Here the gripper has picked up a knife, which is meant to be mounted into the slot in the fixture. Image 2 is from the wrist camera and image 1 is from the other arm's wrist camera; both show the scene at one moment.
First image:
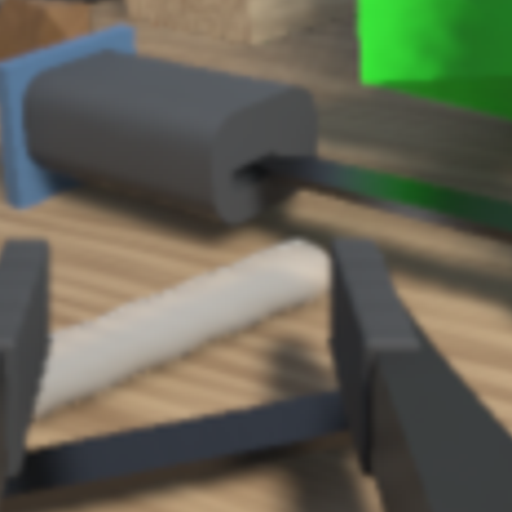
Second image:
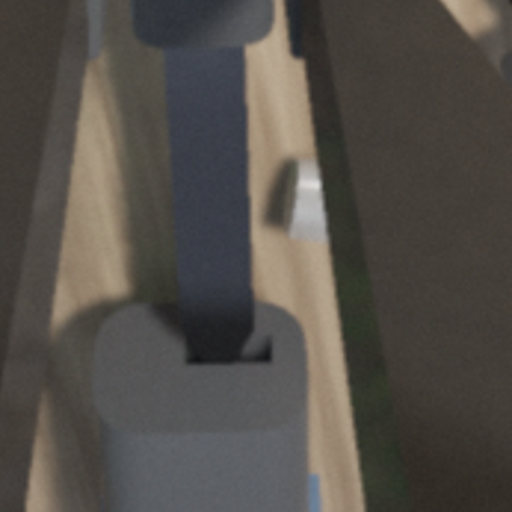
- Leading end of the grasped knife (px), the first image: (258, 160)
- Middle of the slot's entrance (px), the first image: (254, 172)
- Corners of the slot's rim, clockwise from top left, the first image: (231, 171), (275, 150), (276, 173), (232, 194)
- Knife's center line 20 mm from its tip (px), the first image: (346, 182)
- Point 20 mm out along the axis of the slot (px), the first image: (342, 195)
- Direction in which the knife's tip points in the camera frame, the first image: [-0.74, -0.16, 0.66]
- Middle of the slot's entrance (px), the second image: (228, 349)
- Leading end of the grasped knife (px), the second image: (219, 361)
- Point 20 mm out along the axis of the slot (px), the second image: (224, 254)
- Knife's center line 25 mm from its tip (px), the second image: (214, 240)
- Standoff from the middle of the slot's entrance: 0.2 mm
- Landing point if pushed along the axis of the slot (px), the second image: (220, 361)
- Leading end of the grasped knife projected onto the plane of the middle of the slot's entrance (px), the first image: (257, 160)
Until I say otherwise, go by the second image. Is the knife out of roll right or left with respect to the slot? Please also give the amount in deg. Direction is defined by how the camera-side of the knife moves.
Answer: 0°
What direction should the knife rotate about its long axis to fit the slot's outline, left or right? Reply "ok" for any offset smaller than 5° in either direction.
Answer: ok
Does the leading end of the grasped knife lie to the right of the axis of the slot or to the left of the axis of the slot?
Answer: Left
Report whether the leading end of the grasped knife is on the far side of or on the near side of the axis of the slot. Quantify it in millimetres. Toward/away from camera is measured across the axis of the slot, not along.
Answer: 1.9 mm to the near side
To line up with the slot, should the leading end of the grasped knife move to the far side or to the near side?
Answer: Far side
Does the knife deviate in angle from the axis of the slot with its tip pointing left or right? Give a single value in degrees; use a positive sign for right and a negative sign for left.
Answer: 0
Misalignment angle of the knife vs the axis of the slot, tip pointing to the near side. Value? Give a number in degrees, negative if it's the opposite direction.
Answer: 0
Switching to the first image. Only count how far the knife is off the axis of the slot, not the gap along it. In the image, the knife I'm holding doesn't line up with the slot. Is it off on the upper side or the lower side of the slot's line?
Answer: upper
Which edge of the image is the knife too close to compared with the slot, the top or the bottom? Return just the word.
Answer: top
